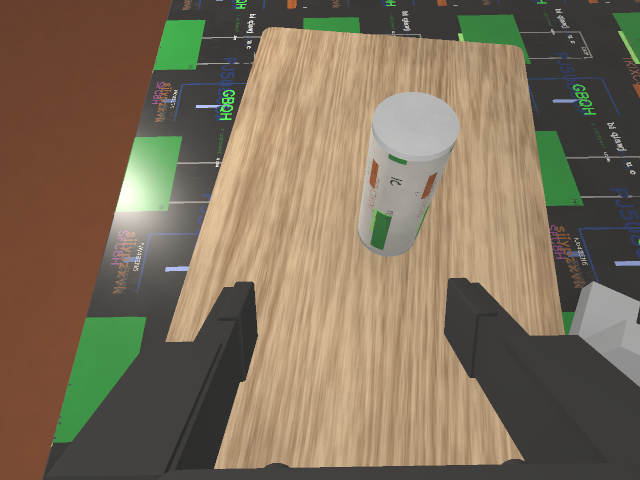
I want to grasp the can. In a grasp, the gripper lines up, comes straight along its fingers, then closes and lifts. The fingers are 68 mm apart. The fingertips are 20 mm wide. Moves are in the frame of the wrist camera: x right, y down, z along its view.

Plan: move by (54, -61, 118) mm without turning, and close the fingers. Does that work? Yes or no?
No
